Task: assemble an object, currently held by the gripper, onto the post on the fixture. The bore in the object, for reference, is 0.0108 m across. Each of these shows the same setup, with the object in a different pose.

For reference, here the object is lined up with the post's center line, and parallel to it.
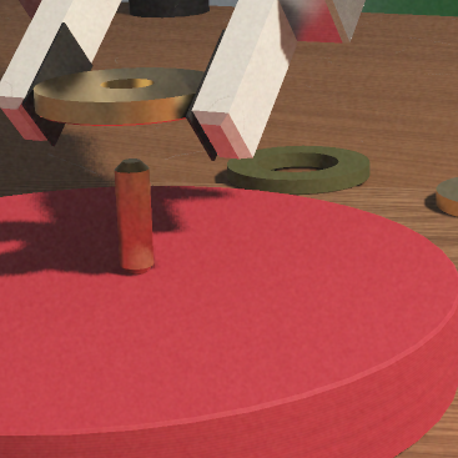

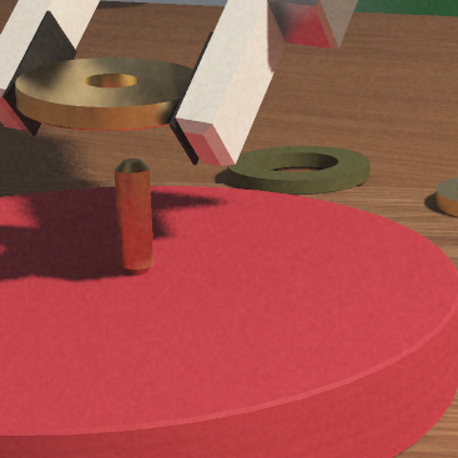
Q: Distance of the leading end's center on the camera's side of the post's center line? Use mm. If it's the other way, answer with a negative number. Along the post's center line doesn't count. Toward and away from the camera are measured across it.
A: 3
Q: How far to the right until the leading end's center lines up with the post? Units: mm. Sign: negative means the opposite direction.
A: 3
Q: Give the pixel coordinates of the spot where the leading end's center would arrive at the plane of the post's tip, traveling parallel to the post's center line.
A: (114, 165)
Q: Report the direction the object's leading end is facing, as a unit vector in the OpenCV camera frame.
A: [-0.01, 0.94, 0.34]

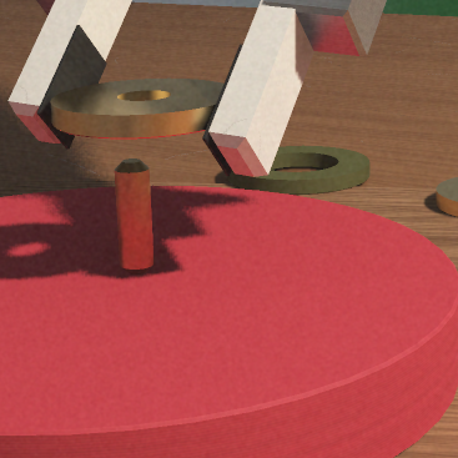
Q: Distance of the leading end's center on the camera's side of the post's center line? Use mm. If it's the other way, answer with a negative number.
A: 1
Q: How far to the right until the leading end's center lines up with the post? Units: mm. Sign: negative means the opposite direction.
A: -3
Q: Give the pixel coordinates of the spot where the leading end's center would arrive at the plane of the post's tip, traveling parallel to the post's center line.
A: (147, 161)
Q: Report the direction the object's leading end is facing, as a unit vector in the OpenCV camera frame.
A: [0.04, 0.96, 0.26]

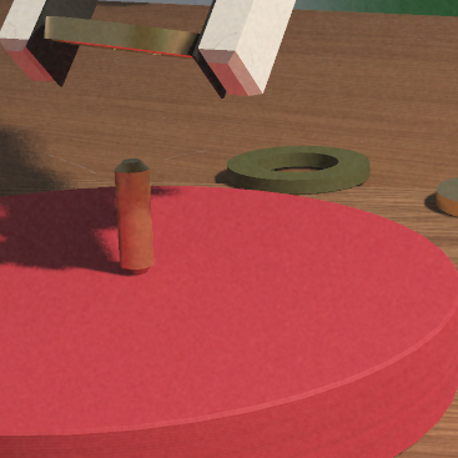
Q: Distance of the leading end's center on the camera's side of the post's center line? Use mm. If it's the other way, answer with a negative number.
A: 1
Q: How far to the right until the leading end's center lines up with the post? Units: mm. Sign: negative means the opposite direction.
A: -2
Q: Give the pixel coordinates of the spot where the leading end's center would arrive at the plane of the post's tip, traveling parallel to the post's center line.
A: (143, 161)
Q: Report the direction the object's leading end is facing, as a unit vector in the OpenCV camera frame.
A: [-0.12, 0.99, 0.08]

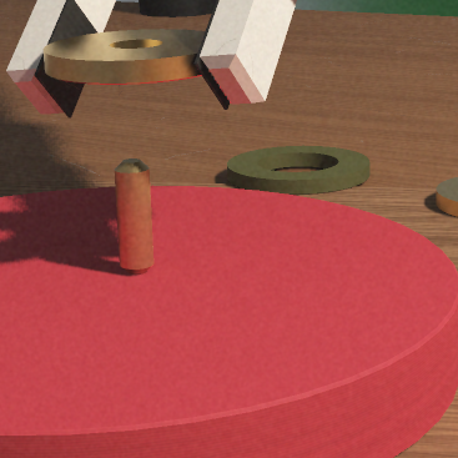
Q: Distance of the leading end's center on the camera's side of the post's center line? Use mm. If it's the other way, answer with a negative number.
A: -4
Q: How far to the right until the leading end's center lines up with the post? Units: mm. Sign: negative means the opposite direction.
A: -2
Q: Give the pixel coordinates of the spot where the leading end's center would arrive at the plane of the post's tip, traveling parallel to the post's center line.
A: (142, 155)
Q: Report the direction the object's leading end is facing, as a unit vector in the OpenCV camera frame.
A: [0.04, 0.96, 0.27]

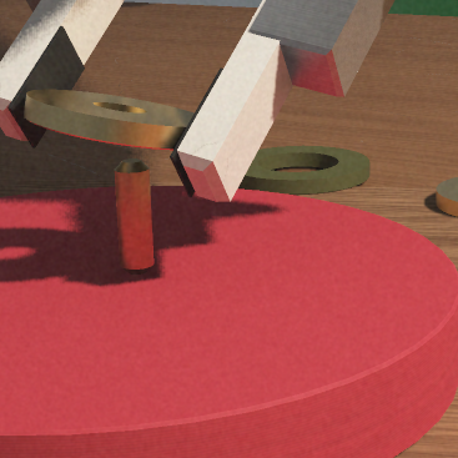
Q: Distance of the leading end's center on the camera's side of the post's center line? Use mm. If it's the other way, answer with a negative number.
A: 2
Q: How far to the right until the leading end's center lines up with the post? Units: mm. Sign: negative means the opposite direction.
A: 3
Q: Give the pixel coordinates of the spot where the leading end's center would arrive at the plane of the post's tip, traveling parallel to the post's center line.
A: (118, 163)
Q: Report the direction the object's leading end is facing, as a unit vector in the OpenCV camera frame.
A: [-0.17, 0.97, 0.18]

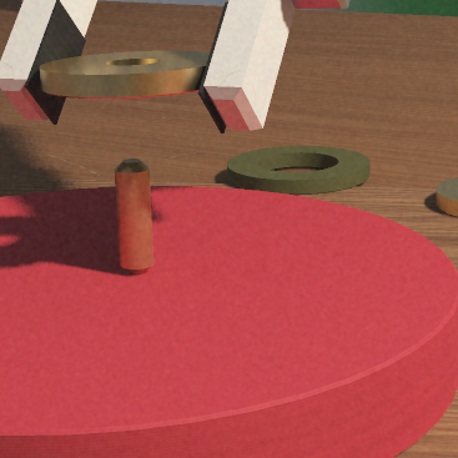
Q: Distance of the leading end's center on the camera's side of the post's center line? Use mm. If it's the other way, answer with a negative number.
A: -2
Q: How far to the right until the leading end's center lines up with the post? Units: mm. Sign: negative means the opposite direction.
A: -1
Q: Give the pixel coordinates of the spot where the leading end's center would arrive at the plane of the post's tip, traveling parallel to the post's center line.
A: (137, 158)
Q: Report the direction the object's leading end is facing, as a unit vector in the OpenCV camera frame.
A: [0.04, 0.98, 0.22]
